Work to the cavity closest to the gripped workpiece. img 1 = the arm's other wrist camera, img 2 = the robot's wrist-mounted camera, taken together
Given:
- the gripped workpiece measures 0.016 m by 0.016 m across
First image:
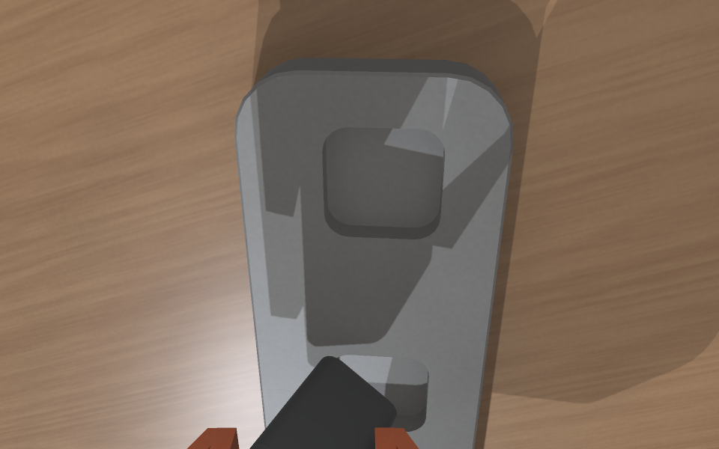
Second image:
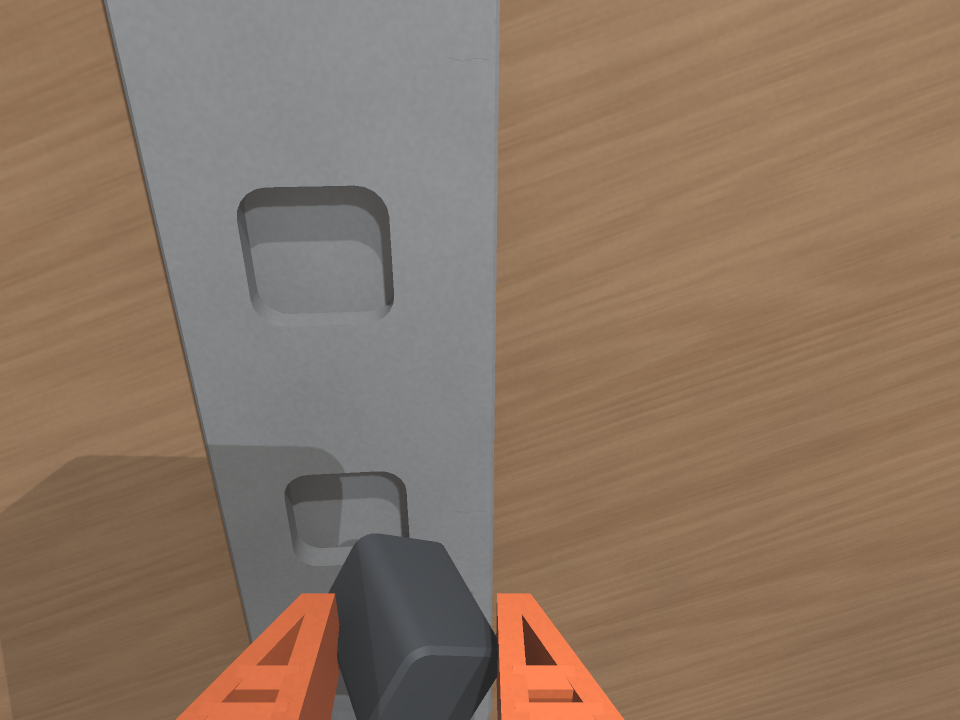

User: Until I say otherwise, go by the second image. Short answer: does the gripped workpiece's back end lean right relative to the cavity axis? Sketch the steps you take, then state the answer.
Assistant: Leading end at x=383, y=576
20 mm back along its center line: x=431, y=684
If it were straight, that would be at x=377, y=695
The difference has a component of 54.3 px right
At about 7.86 px/mm, that's 54.3 / 7.86 = 6.9 mm
Its back end leans asin(6.9 / 20) = 20° that way, so its leading end points left
=> Yes

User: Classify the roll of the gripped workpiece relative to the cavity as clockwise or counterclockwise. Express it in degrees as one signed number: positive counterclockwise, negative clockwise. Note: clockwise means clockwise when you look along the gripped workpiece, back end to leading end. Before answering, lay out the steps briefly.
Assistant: Across its leading end, its midline runs from x=340, y=571 to x=422, y=580
Matched to the cavity, that would run from x=336, y=592 to x=427, y=561
So it's rolled about 31° clockwise
=> -31

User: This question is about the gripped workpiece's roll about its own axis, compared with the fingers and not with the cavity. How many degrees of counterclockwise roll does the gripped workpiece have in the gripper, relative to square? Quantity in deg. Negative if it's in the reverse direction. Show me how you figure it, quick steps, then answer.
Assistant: Across its leading end, its midline runs from x=340, y=571 to x=422, y=580
Square in the fingers, that would run from x=336, y=592 to x=427, y=561
So it's rolled about 31° clockwise
=> -31

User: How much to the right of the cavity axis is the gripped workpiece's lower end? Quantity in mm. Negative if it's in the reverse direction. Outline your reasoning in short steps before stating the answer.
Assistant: Leading end at x=383, y=576, cavity at x=348, y=520
Gap along the axis ≈ 7.3 mm
Pushed straight in, it lands at x=385, y=542
Its miss has a component of 38.1 px right
Scale that way ≈ 6.33 px/mm
Offset = 38.1 / 6.33 = 6.0 mm
=> 6.0

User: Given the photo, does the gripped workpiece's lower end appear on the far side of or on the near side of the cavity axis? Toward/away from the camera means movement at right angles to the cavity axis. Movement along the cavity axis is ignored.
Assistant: Far side

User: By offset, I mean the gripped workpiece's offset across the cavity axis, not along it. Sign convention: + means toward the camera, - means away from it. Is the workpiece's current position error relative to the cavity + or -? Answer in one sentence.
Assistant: The error is -.

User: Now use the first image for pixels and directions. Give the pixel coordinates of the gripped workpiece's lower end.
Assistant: x=345, y=401

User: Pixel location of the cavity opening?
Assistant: x=378, y=394

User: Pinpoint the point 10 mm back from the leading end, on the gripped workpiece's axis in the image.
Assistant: x=318, y=442

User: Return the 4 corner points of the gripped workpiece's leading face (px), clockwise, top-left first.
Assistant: x=332, y=352, x=398, y=408, x=358, y=447, x=297, y=395

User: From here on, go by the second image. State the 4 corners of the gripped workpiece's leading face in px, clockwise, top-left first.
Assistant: x=362, y=532, x=443, y=544, x=402, y=615, x=320, y=610

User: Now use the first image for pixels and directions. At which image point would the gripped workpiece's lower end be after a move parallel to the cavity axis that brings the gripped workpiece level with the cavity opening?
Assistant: x=350, y=373
